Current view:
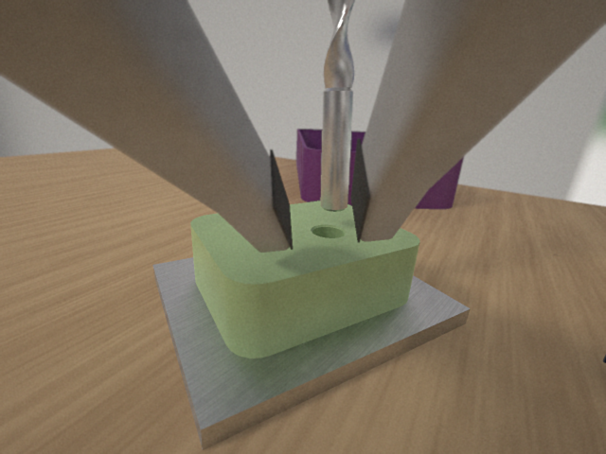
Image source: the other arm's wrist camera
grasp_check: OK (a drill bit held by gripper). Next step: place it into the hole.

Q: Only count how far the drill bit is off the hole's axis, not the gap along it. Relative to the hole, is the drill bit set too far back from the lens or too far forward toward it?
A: Too far back from the lens, 5.0 mm.

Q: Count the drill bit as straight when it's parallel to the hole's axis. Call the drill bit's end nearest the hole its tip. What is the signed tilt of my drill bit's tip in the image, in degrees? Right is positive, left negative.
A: 3°

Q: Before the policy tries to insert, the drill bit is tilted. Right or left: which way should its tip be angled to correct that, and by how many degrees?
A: Left, 3 degrees

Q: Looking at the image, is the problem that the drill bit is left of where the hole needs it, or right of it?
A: It's right of it.

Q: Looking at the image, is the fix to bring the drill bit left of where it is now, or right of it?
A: The fix is to bring it left.
